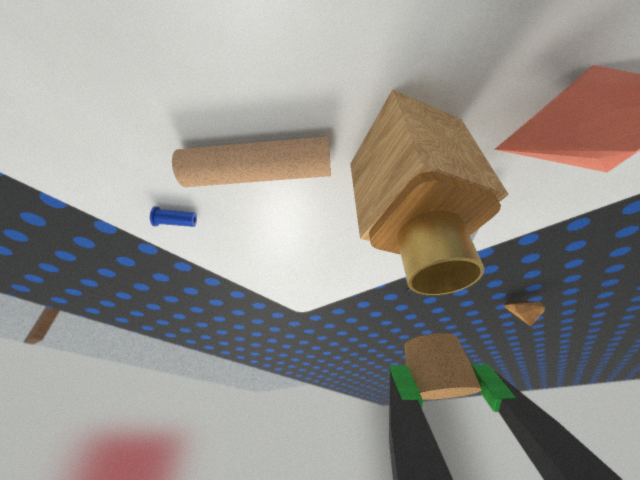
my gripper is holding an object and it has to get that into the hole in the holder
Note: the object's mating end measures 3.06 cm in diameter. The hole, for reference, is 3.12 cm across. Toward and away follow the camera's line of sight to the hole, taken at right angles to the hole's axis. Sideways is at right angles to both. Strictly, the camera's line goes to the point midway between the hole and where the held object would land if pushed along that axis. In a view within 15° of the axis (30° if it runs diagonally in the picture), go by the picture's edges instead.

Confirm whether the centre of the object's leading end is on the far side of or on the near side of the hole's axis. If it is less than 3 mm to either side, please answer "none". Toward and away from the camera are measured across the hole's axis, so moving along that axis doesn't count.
far side
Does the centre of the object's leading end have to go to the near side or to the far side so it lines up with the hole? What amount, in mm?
near side, 31.8 mm
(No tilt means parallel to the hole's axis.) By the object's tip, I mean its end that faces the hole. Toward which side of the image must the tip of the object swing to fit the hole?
Right
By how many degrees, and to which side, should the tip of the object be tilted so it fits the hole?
2° to the right
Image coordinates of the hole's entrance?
(444, 278)
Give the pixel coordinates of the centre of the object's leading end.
(430, 342)
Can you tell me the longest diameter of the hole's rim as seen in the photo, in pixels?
70 px
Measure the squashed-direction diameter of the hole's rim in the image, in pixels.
31 px
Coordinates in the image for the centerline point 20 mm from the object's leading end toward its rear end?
(442, 383)
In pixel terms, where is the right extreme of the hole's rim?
(480, 271)
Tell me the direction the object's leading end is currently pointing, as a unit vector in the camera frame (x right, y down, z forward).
[-0.05, -0.79, 0.61]
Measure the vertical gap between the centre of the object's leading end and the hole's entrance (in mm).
18.4 mm
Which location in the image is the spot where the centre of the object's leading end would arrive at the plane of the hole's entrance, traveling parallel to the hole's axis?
(422, 309)
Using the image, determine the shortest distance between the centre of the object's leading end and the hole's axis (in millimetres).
35.2 mm
